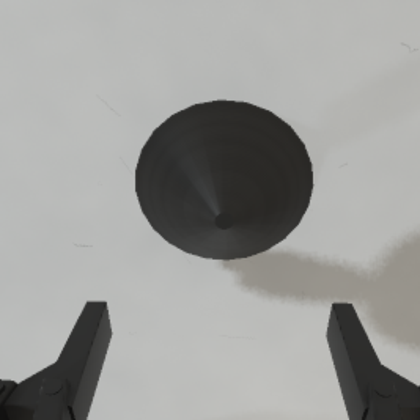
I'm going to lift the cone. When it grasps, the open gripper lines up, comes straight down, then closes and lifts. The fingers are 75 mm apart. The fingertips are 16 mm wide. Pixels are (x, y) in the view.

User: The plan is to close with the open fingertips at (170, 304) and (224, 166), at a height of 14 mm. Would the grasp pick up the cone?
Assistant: No
